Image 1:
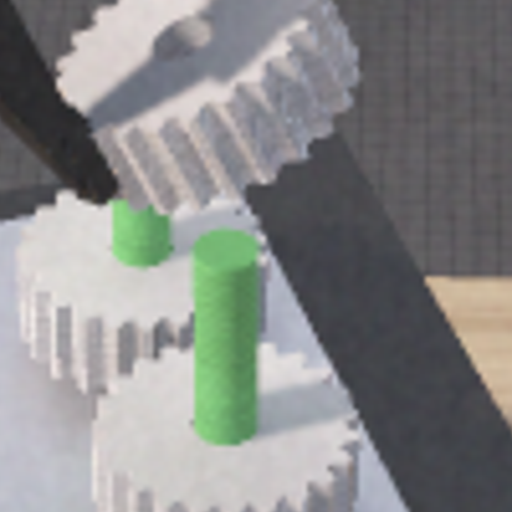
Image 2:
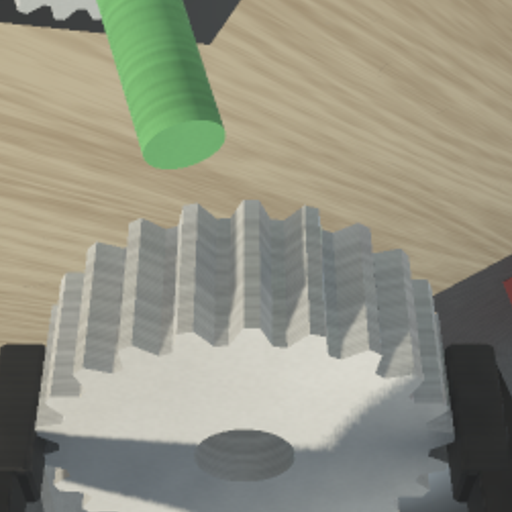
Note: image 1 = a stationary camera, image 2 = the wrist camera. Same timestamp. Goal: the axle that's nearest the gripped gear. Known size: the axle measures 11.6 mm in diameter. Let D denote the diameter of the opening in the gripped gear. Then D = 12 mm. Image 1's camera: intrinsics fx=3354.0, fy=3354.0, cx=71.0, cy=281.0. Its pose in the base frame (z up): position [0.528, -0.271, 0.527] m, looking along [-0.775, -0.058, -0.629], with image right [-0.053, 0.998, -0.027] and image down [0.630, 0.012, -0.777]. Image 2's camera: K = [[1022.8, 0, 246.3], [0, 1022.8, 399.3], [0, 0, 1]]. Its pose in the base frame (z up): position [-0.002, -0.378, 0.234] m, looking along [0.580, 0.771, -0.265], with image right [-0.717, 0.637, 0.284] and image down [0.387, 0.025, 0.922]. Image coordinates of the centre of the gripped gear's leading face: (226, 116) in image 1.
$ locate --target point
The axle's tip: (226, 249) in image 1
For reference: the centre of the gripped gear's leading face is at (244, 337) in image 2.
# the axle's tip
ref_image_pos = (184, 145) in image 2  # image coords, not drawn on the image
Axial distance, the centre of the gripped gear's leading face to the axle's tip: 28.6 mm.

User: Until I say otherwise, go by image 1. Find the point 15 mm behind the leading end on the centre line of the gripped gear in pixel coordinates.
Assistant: (189, 49)

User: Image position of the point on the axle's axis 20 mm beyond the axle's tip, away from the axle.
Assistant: (226, 157)

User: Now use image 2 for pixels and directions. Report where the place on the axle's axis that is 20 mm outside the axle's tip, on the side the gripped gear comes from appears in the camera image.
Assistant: (225, 277)

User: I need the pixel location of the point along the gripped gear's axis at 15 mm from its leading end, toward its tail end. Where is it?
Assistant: (244, 437)

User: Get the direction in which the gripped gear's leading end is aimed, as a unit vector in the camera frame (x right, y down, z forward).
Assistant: [0.00, -0.83, 0.56]

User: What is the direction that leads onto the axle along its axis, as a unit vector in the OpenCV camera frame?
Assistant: [-0.28, -0.92, 0.26]

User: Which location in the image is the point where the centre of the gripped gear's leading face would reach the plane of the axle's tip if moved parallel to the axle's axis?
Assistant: (184, 145)

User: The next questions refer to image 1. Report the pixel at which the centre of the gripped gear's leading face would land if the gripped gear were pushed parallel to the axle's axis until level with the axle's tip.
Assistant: (226, 249)

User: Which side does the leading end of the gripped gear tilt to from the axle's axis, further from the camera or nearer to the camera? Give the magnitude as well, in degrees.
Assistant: nearer, 1 deg

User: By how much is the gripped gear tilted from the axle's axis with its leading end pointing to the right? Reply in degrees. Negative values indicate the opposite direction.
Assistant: 24

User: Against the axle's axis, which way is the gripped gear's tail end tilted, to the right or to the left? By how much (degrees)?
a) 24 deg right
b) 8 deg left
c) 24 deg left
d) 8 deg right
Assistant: c
